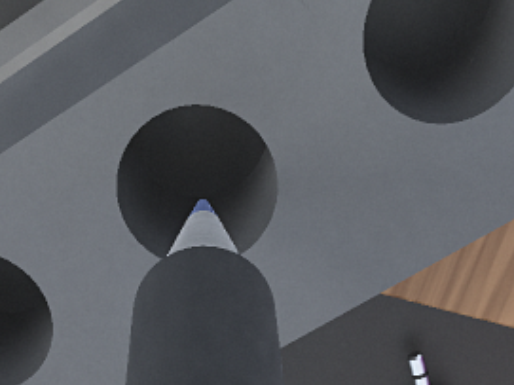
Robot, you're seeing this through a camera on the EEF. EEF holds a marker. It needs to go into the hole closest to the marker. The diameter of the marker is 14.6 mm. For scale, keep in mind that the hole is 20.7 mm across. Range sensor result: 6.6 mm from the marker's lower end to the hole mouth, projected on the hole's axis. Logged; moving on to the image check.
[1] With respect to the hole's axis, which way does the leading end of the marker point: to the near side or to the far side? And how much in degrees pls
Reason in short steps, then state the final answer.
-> If it were straight, the marker would be seen about 19° from end-on
It's seen about 19° from end-on
Its rear end leans 19 - 19 = 0°
Answer: 0°
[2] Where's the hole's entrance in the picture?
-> [197, 189]
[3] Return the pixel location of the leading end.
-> [203, 204]
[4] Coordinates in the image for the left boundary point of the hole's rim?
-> [116, 188]
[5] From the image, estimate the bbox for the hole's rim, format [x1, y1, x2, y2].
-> [116, 105, 277, 266]
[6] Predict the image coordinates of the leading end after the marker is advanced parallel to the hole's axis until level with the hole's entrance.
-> [203, 187]
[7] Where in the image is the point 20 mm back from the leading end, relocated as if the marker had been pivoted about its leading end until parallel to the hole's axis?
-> [202, 266]
